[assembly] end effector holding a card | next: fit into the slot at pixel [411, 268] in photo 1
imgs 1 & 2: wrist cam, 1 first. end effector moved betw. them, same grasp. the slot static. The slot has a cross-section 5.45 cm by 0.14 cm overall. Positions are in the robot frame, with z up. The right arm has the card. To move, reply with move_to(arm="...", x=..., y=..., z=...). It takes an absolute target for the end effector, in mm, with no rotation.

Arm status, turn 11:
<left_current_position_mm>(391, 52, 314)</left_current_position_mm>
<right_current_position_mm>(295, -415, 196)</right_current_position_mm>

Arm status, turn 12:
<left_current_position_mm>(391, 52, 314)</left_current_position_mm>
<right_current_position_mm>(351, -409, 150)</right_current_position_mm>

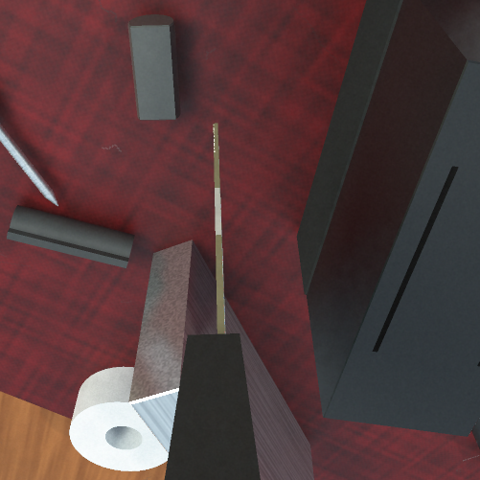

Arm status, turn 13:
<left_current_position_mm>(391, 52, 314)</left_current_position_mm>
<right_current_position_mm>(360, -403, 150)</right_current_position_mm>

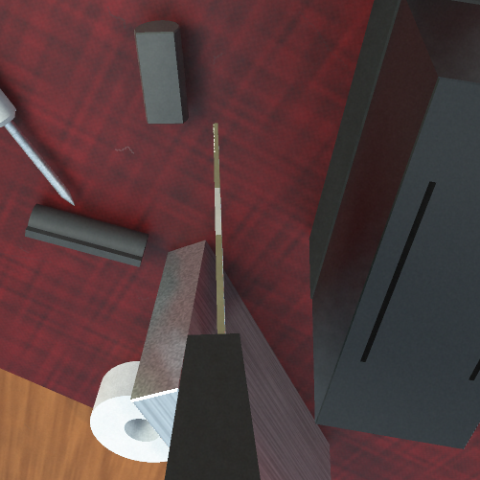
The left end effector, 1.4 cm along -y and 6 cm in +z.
move_to(arm="left", x=391, y=38, z=374)
